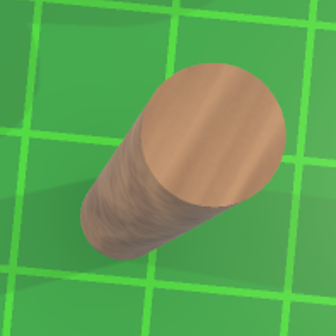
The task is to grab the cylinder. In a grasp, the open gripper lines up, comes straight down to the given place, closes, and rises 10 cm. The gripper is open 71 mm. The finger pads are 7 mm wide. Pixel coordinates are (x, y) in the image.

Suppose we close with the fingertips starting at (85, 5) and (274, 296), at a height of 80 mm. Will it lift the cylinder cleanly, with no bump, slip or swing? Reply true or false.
true
